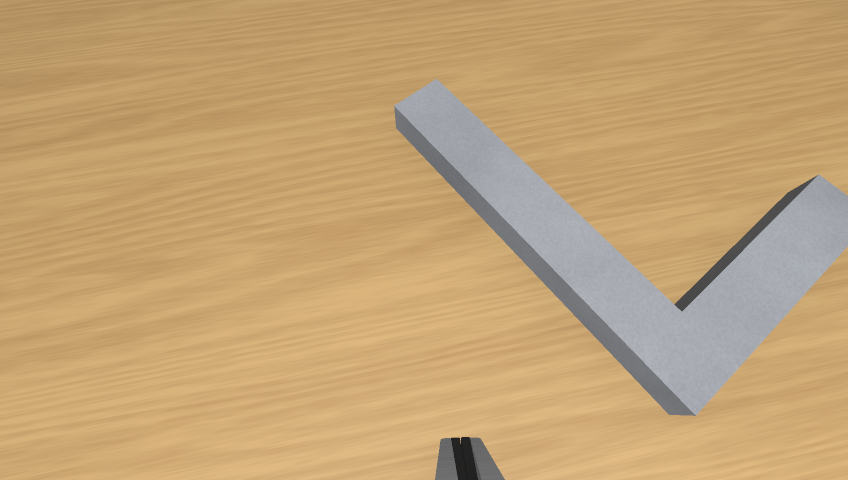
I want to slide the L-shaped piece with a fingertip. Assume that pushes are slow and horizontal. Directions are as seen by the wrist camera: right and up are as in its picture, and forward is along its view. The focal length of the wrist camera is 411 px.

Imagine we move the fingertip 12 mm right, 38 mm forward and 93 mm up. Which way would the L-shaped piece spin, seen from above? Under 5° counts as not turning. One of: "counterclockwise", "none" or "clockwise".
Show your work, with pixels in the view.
The push goes from (460, 445) to (486, 124).
In the view, it goes mostly up.
The center of mass is at (619, 241).
The push's line passes left of the center of mass.
Pushing up, left of the center of mass, turns it clockwise.
Answer: clockwise

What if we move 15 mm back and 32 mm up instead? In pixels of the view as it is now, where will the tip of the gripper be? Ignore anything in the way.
(466, 335)
